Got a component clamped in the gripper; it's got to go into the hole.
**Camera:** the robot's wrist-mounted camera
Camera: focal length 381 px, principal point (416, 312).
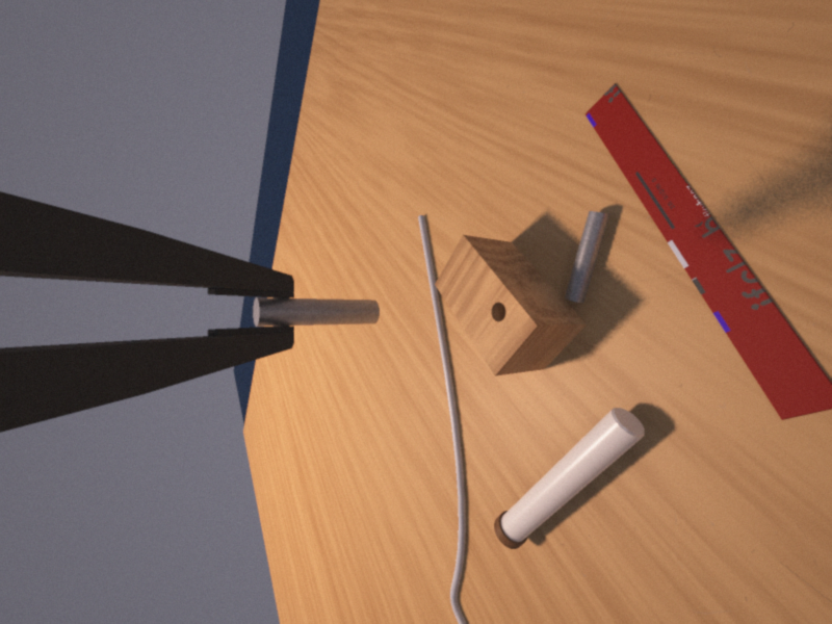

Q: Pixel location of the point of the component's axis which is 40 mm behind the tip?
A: (271, 312)
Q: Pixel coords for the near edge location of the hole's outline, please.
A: (505, 311)
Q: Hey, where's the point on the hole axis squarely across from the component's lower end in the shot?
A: (373, 311)
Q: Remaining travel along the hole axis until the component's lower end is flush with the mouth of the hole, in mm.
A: 72.3 mm
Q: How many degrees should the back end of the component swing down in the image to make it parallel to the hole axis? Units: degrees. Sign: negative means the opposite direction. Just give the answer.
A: 0
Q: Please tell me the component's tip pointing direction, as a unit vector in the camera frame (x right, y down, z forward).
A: [0.83, 0.00, 0.56]
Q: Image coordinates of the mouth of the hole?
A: (498, 311)
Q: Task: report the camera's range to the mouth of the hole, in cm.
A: 20.0 cm
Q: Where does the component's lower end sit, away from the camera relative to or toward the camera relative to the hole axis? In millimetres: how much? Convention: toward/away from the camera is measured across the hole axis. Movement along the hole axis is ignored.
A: toward, 0.1 mm
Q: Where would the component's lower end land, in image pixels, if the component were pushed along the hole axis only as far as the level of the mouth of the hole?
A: (498, 311)
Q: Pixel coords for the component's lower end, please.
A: (373, 311)
